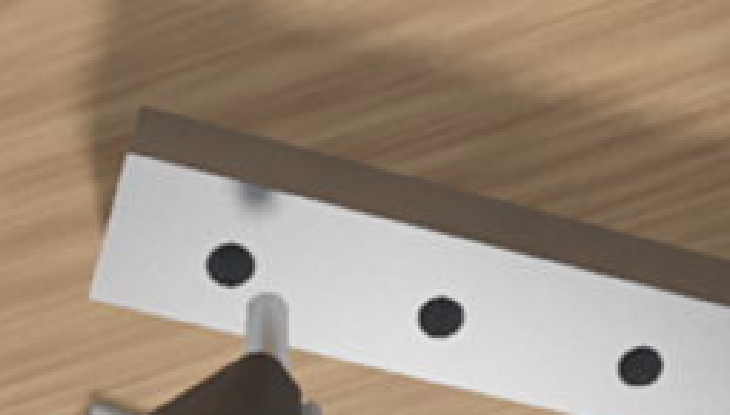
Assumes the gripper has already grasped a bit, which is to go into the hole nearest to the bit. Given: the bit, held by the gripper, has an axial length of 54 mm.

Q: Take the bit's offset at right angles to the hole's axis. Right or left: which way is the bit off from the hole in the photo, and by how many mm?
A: Right, 4.2 mm

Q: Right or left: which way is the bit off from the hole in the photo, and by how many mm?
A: Right, 4.2 mm

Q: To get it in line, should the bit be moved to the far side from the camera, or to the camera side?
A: To the camera side, 0.9 mm.

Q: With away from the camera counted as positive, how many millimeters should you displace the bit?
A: -0.9 mm

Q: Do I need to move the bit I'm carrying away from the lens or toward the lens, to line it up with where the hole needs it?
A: I need to move it toward the lens.
